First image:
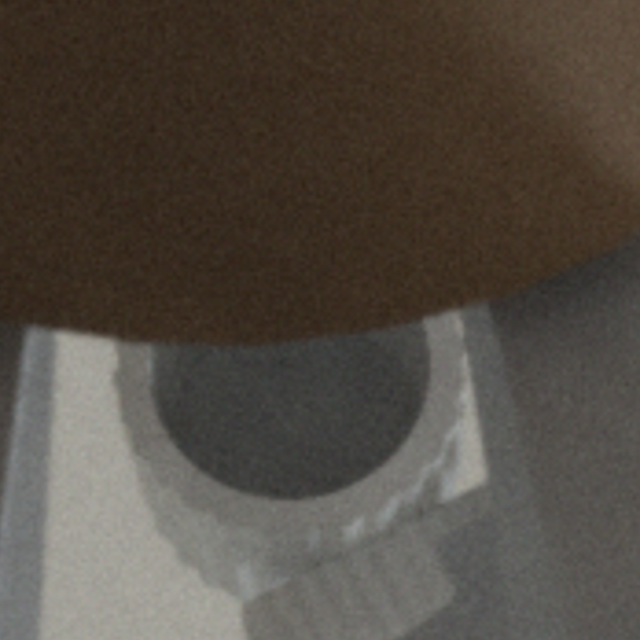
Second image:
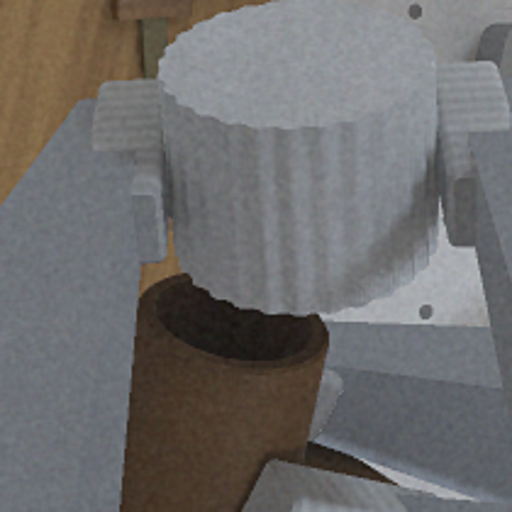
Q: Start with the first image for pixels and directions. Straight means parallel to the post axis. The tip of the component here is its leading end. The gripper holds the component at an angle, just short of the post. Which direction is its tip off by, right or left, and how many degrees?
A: Left, 2 degrees
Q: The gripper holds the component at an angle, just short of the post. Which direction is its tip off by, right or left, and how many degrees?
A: Left, 2 degrees
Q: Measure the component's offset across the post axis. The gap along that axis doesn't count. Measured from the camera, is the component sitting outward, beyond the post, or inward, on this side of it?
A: Inward
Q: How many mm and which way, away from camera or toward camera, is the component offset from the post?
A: 4.4 mm toward the camera.
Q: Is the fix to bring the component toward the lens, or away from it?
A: Away from the lens, 4.4 mm.
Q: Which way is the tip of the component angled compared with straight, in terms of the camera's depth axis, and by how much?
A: Toward the camera, 16°
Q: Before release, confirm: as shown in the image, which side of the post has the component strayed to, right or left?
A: Right
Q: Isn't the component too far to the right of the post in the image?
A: Yes
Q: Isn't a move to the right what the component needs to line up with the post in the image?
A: No
